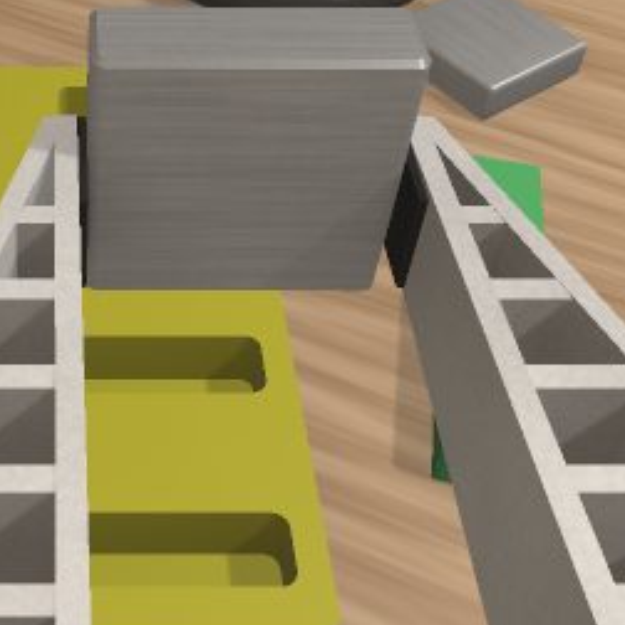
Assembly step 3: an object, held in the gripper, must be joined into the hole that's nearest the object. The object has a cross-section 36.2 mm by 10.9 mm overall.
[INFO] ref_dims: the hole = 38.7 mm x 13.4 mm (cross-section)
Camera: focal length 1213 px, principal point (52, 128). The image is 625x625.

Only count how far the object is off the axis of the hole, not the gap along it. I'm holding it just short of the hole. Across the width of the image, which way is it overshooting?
To the right.
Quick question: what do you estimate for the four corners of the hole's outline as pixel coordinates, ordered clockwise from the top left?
(60, 512), (288, 512), (300, 586), (61, 586)
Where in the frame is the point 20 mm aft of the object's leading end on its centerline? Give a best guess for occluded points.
(240, 146)
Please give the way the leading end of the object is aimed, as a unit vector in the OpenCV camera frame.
[0.00, 0.75, 0.66]
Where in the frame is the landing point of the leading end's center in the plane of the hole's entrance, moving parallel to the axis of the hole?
(184, 548)
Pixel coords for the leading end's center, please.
(224, 262)
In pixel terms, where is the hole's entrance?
(177, 548)
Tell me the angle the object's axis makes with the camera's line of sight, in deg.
43
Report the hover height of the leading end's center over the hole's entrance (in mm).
70
